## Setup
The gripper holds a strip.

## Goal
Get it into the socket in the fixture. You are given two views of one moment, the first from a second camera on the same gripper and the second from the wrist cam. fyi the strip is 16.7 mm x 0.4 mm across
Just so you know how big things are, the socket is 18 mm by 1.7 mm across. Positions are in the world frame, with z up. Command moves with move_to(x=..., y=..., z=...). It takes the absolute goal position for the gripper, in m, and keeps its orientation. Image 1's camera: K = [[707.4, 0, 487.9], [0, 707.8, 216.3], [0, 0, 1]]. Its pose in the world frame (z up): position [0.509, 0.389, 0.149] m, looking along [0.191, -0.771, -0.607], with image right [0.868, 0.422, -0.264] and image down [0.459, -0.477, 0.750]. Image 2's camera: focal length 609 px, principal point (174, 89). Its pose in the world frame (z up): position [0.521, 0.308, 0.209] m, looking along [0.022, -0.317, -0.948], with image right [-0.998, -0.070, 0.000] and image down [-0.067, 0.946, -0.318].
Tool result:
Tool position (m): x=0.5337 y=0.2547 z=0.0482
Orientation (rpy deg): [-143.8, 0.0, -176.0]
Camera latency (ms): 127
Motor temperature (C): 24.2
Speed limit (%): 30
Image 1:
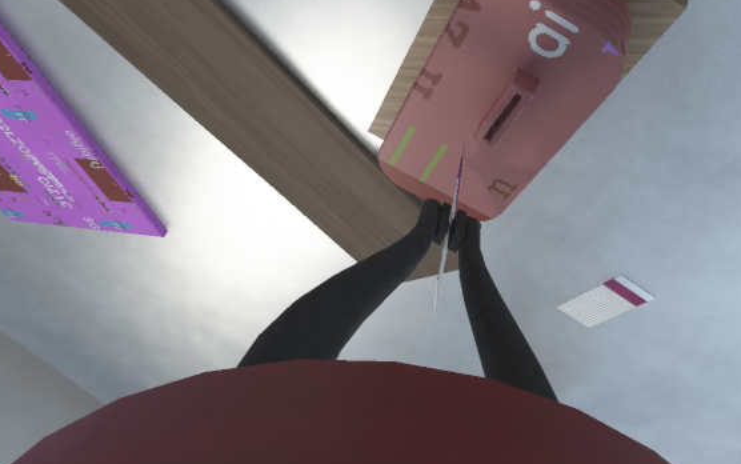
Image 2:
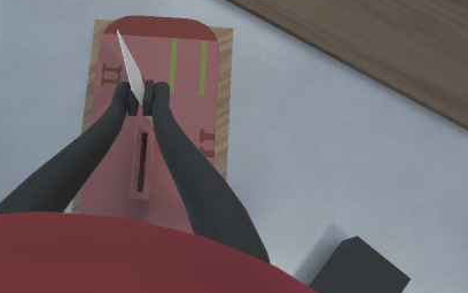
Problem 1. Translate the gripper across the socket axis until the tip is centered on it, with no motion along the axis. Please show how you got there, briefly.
Now at x=0.5337 y=0.2547 z=0.0482
Move by x=0.0022 y=0.0149 z=0.0000
x: 0.5337 + 0.0022 = 0.5359
y: 0.2547 + 0.0149 = 0.2696
z: 0.0482 + 0.0000 = 0.0482
Answer: move_to(x=0.5359, y=0.2696, z=0.0482)
